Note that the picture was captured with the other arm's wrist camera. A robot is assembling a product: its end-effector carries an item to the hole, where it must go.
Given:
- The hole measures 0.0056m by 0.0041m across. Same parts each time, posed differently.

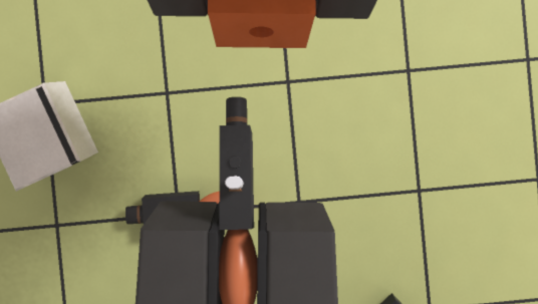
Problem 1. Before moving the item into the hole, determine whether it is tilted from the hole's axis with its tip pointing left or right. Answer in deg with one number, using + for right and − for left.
-2
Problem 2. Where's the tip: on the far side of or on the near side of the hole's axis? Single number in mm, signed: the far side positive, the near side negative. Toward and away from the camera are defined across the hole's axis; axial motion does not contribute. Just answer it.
0.4
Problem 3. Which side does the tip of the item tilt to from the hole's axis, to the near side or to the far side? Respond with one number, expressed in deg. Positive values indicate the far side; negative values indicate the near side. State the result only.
0
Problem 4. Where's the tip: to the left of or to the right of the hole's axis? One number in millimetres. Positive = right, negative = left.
-3.9
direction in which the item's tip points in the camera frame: [-0.03, -0.97, 0.24]

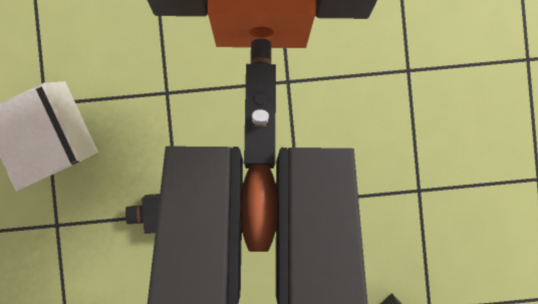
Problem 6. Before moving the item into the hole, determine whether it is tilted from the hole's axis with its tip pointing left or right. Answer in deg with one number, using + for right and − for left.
0
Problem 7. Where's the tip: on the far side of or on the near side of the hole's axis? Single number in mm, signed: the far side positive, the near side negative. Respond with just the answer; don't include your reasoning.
0.0
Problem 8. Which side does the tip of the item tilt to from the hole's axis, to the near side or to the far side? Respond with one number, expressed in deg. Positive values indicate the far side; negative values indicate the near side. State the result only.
0
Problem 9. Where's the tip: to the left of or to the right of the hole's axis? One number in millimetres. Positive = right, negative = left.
0.0
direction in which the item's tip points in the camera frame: [0.01, -0.97, 0.25]

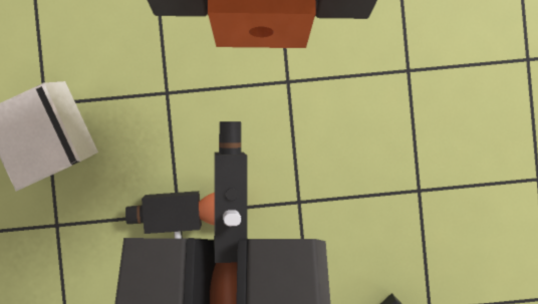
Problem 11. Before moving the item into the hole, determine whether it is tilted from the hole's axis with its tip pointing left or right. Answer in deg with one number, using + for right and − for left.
-1
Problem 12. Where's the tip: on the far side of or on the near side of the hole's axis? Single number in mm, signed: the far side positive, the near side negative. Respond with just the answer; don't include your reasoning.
-2.5
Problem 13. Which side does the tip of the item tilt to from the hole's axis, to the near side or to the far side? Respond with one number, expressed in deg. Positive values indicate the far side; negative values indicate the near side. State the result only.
-9
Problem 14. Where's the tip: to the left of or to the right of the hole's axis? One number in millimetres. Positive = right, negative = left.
-4.7
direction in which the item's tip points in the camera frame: [0.00, -1.00, 0.09]

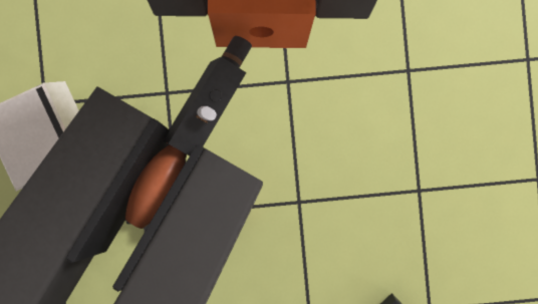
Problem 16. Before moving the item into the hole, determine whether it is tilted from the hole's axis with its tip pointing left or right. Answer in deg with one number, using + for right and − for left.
29
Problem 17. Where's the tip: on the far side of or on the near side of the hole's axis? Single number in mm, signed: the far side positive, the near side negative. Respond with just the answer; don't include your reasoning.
-1.3
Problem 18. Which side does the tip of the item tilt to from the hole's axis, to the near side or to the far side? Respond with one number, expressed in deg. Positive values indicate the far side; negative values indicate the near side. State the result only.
-2
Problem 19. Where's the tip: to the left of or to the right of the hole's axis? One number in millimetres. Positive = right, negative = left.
-3.0
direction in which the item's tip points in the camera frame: [0.49, -0.85, 0.20]

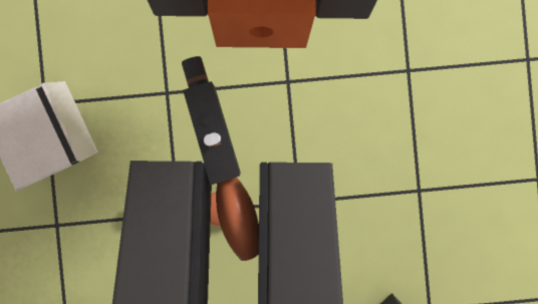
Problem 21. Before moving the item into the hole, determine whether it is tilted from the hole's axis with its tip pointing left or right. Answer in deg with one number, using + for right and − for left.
-18
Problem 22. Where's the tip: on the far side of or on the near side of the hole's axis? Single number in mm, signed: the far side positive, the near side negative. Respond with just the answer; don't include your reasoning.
1.0
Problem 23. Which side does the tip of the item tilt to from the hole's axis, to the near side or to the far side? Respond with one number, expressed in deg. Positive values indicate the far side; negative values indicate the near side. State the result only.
-7
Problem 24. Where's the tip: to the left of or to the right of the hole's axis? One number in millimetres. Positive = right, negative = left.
-11.4
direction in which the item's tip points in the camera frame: [-0.29, -0.95, 0.10]

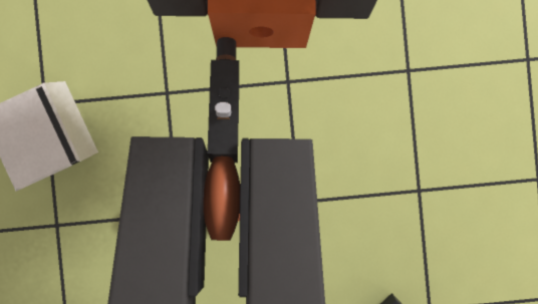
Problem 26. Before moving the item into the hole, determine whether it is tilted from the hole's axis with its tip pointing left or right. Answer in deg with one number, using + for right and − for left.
0
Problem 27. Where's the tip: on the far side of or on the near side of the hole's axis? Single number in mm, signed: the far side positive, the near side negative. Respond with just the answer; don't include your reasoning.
4.2
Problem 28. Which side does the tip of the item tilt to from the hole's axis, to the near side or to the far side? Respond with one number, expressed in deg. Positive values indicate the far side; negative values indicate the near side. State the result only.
3
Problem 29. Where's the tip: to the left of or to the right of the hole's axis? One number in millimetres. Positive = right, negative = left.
-5.8
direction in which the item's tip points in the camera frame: [0.01, -0.96, 0.29]

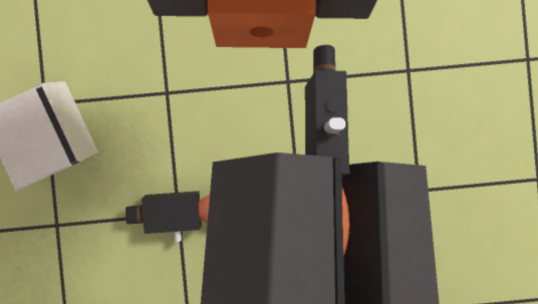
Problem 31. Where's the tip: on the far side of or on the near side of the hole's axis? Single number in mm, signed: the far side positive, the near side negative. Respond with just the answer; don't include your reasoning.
-2.3
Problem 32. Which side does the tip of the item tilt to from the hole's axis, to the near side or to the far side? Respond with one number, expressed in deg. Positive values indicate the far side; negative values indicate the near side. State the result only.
2
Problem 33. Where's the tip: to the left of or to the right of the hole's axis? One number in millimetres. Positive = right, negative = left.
10.1
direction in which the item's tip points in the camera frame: [0.01, -0.96, 0.28]

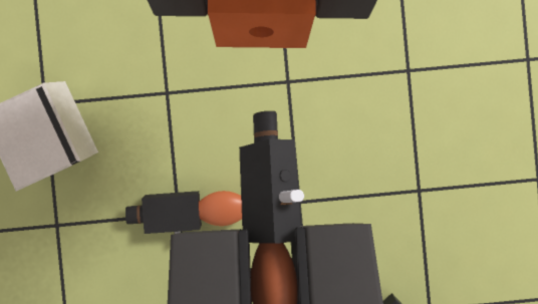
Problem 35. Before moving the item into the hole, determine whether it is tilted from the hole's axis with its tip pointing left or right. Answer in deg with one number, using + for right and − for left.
-3
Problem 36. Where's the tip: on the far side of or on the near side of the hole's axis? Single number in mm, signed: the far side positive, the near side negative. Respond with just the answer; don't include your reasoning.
1.5
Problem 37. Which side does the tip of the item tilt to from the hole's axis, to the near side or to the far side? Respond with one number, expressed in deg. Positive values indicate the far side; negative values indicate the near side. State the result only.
0
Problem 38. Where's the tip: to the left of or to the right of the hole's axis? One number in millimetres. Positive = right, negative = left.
0.7
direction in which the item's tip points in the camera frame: [-0.05, -0.97, 0.25]
